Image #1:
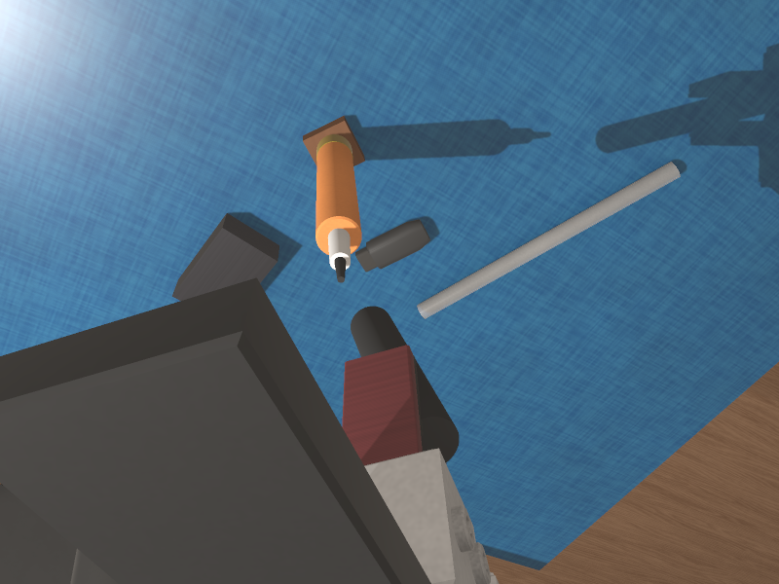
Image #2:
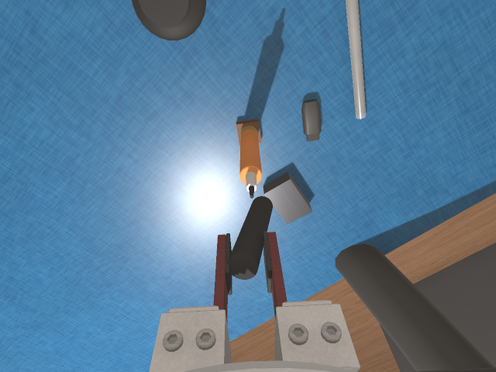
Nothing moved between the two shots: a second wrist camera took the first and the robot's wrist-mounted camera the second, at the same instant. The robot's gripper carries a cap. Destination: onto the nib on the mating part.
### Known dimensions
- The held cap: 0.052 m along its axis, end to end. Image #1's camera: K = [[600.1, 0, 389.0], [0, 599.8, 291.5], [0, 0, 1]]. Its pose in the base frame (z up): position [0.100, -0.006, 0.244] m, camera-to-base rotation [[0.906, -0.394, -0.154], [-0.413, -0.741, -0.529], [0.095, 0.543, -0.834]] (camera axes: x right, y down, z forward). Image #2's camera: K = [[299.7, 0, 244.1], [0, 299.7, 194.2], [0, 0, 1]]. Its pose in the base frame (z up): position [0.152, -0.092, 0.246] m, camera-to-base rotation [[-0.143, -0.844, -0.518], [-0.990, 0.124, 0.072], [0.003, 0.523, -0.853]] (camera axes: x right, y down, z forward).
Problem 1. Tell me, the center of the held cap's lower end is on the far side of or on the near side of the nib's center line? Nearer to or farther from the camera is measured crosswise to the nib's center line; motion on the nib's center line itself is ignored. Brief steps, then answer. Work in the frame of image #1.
Image #1: leading end at (371, 325), nib at (341, 279)
Image #2: leading end at (262, 205), nib at (251, 196)
Let g be the gap along the axis, d the offset away from image #1's camera, and s the offset to the right in image #1
s ≈ 6.7 mm
In image #1 it looks 11.6 mm out along the axis: 0.53 g + 0.85 d - 0.03 s = 11.6
In image #2 it looks 4.9 mm across the axis (right is positive): 0.96 d + 0.29 s = 4.9
Solving: g = 17.3 mm, d = 3.1 mm
Final answer: Far side
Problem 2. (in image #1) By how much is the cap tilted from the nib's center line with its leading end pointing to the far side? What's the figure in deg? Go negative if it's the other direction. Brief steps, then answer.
Leading end at (371, 325)
50 mm back along its center line: (425, 436)
If it were straight, that would be at (390, 490)
The difference has a component of 42.9 px to the near side
At about 3.88 px/mm, that's 42.9 / 3.88 = 11.1 mm
Its tail end leans asin(11.1 / 50) = 13° that way, so its leading end points to the far side
Final answer: +13
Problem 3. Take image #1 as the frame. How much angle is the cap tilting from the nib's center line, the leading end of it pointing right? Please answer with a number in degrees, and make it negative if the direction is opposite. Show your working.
Leading end at (371, 325)
50 mm back along its center line: (425, 436)
If it were straight, that would be at (390, 490)
The difference has a component of 38.3 px right
At about 5.71 px/mm, that's 38.3 / 5.71 = 6.7 mm
Its tail end leans asin(6.7 / 50) = 8° that way, so its leading end points left
Final answer: -8
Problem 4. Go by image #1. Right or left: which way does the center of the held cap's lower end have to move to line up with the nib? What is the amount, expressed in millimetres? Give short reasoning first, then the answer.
Leading end at (371, 325), nib at (341, 279)
Gap along the axis ≈ 17.5 mm
Pushed straight on, it lands at (366, 287)
Its miss has a component of 24.7 px right
Scale that way ≈ 3.7 px/mm
Offset = 24.7 / 3.7 = 6.7 mm
Final answer: Left, 6.7 mm
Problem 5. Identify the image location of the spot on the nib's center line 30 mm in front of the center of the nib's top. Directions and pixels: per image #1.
(344, 349)
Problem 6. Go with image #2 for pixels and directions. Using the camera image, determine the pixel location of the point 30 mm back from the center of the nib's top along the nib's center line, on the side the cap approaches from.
(253, 230)
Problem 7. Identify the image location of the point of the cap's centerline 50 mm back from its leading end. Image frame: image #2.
(243, 262)
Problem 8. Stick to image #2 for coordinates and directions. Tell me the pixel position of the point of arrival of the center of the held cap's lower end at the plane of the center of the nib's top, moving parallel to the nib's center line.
(260, 187)
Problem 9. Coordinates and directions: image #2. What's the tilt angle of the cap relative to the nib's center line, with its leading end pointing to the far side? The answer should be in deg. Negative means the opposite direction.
+12
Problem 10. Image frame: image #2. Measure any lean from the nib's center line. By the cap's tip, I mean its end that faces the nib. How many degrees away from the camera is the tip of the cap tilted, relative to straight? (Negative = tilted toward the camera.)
12°
